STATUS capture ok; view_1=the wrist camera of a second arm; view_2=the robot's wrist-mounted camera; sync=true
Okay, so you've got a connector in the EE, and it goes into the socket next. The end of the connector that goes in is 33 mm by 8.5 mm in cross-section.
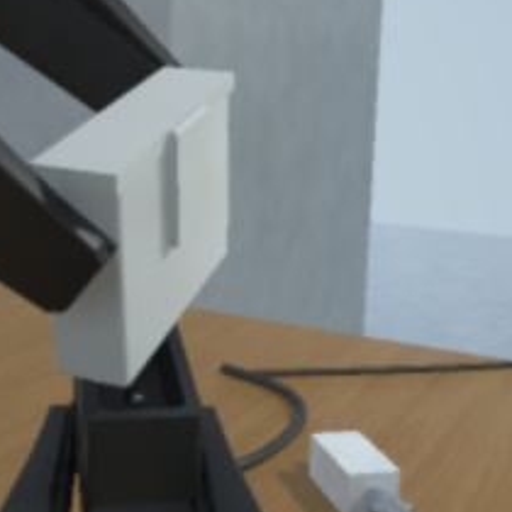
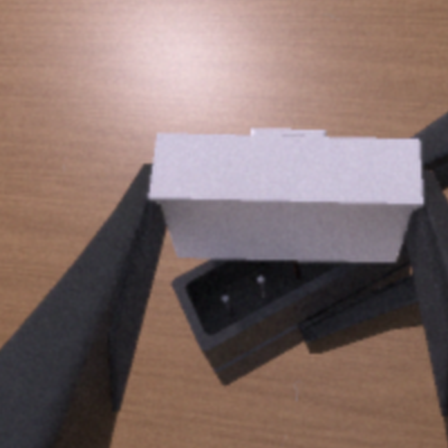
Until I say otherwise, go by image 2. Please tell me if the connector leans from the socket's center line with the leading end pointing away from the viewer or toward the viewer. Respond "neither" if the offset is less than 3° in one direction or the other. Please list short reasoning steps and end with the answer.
If it were straight, the connector would be seen about 22° from end-on
It's seen about 20° from end-on
Its tail end leans 22 - 20 = 2° toward the viewer, so its leading end points away from the viewer
Answer: neither

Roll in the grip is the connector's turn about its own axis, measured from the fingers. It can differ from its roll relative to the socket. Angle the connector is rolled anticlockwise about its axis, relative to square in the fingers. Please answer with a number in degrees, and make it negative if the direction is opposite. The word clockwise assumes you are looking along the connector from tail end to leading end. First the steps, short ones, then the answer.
Across its leading end, its midline runs from [178, 230] to [396, 235]
Square in the fingers, that would run from [178, 231] to [396, 235]
So it's rolled about 0°
Answer: 0

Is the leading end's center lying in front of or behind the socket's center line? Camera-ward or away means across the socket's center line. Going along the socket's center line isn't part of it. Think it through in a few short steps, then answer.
Image 2: leading end at [287, 233], socket at [294, 257]
Image 1: leading end at [150, 305], socket at [128, 332]
Let g be the gap along the axis, d the offset away from image 2's camera, and s the offset to the right in image 2
s ≈ -0.3 mm
In image 2 it looks 3.6 mm out along the axis: 0.35 g + 0.94 d = 3.6
In image 1 it looks 3.1 mm out along the axis: 0.88 g - 0.09 d - 0.46 s = 3.1
Solving: g = 3.6 mm, d = 2.5 mm
Answer: behind

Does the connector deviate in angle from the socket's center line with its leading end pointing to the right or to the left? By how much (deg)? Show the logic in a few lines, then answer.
Leading end at [287, 233]
20 mm back along its center line: [287, 179]
If it were straight, that would be at [275, 176]
The difference has a component of 10.7 px to the right
At about 7.57 px/mm, that's 10.7 / 7.57 = 1.4 mm
Its tail end leans asin(1.4 / 20) = 4° that way, so its leading end points to the left
Answer: 4° left

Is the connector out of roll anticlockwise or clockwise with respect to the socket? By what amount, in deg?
29° clockwise
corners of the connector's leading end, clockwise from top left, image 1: [168, 242], [228, 251], [127, 389], [53, 373]
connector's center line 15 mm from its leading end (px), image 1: [146, 188]
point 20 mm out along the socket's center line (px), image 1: [131, 172]
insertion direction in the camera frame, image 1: [-0.02, 0.93, 0.36]
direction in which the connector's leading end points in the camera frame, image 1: [0.03, 0.91, 0.42]
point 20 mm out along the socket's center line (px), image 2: [284, 204]
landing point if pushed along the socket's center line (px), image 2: [289, 241]
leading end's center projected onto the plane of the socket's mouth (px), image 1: [149, 332]
